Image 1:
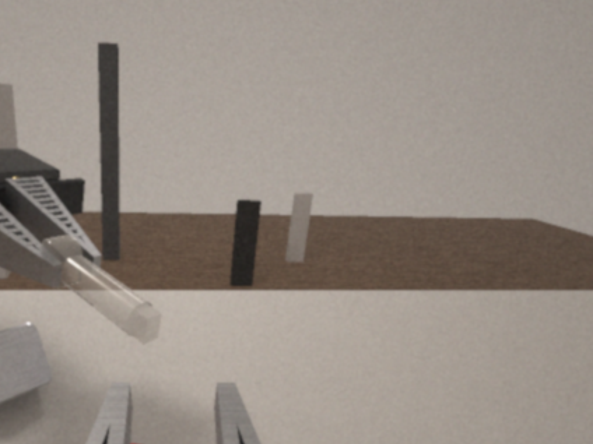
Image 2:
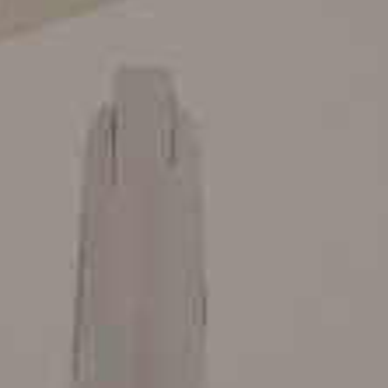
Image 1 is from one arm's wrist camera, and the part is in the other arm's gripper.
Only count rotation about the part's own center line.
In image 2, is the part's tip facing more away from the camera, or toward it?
away
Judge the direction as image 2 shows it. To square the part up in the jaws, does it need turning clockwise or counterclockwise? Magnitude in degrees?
counterclockwise, 1.1°
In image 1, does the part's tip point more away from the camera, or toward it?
toward
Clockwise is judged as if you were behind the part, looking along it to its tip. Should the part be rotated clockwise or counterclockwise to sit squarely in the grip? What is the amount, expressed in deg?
counterclockwise, 1.1°
